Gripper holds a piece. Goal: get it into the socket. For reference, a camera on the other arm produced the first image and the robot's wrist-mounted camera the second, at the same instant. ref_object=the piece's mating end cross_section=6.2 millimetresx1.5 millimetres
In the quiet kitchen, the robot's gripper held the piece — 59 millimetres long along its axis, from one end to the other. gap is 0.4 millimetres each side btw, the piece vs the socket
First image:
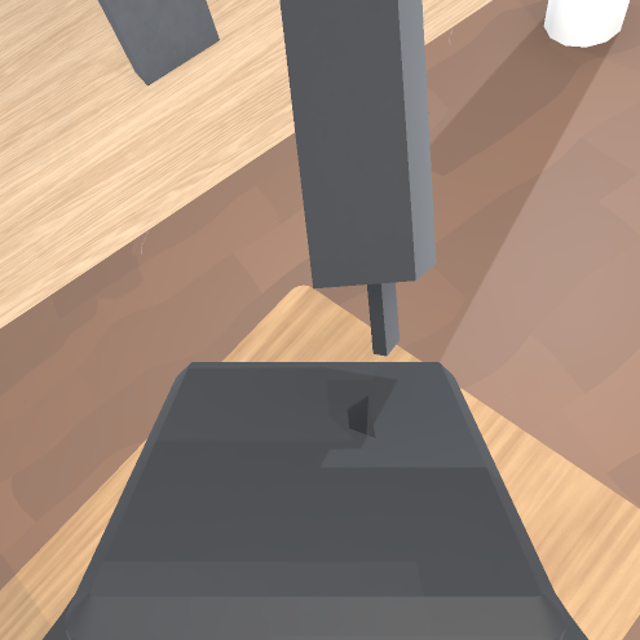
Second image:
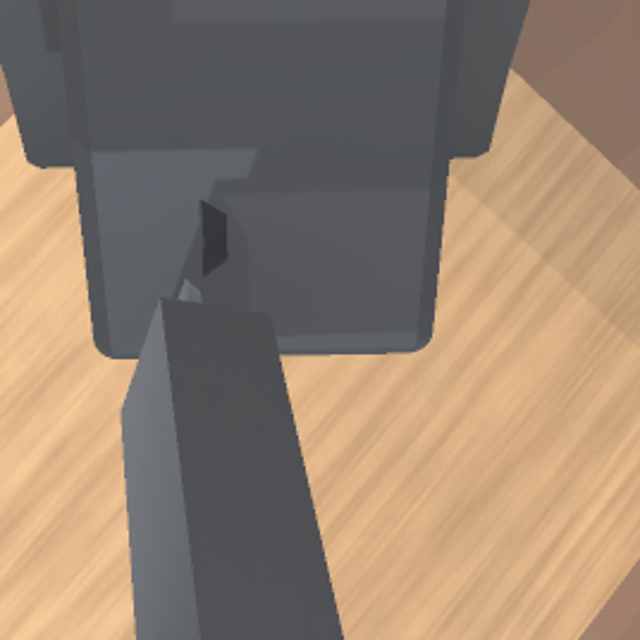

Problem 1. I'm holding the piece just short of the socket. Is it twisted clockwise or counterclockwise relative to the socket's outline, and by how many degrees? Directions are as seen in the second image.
Clockwise, 18 degrees.
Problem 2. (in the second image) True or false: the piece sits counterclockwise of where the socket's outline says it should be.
False.
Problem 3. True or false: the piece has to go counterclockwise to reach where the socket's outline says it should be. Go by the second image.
True.
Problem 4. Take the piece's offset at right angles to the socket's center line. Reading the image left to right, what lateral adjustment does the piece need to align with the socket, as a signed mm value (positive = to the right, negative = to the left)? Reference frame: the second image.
+2.2 mm
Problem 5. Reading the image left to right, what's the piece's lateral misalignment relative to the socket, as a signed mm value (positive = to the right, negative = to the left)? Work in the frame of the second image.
-2.2 mm
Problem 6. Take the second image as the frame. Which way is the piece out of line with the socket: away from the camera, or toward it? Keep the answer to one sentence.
It is out of line away from the camera.
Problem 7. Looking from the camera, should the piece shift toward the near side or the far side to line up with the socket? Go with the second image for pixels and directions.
Near side
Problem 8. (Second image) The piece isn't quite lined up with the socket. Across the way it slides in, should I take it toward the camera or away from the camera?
toward
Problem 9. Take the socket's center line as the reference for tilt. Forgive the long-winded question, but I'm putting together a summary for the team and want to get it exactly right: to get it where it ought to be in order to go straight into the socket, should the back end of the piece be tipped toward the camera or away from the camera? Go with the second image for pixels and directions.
Toward
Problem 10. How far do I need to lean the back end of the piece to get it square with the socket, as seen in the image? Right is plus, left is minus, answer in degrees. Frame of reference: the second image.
-8°
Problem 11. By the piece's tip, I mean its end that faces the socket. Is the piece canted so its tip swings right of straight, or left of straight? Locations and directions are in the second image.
Left
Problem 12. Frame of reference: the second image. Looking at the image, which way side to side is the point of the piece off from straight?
Left
